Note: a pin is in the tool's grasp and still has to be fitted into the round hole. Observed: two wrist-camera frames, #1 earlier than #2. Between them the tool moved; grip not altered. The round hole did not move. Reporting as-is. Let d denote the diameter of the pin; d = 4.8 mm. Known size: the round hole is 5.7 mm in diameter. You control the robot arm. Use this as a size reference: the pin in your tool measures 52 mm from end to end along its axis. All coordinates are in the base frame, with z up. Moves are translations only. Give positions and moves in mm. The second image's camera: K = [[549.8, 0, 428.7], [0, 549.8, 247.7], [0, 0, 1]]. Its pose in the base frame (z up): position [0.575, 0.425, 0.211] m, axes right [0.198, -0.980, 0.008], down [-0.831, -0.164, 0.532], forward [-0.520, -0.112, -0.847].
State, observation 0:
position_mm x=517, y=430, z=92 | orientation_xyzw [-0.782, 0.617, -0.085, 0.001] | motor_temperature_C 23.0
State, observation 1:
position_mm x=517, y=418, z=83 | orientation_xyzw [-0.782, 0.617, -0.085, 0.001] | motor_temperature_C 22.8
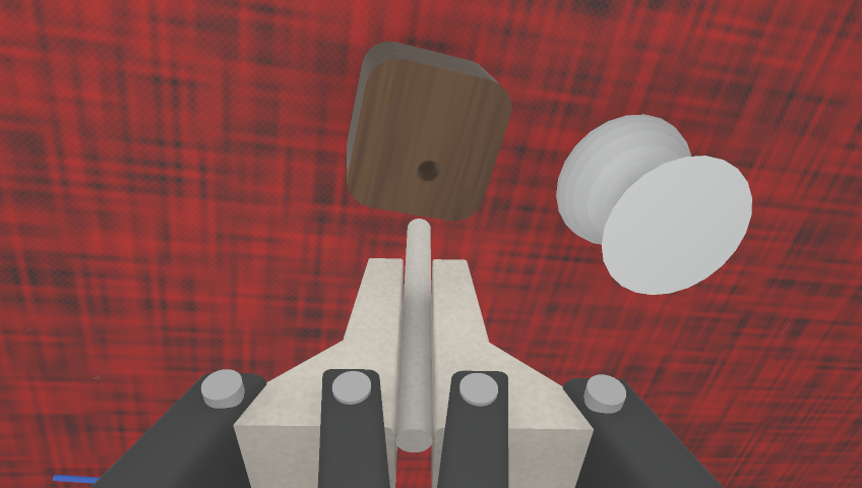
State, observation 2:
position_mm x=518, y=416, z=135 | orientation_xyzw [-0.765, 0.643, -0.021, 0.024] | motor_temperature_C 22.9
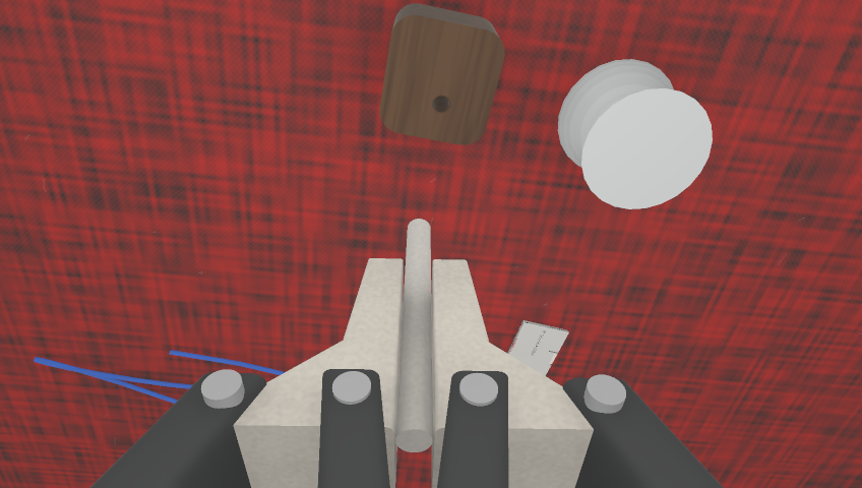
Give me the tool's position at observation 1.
x=517, y=418, z=83
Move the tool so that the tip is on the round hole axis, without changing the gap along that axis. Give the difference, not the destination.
x=0, y=-7, z=0
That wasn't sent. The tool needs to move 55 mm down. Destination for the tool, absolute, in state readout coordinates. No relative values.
x=518, y=416, z=80
